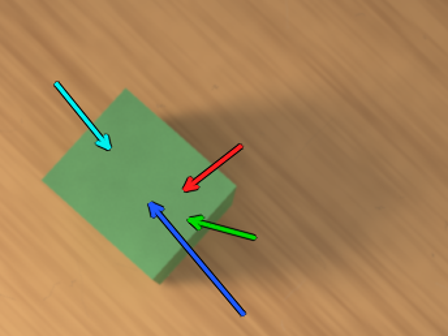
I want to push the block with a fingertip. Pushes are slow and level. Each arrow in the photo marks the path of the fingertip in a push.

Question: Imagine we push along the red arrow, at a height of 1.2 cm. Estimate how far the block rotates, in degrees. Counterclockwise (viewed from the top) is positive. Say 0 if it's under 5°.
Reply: -17
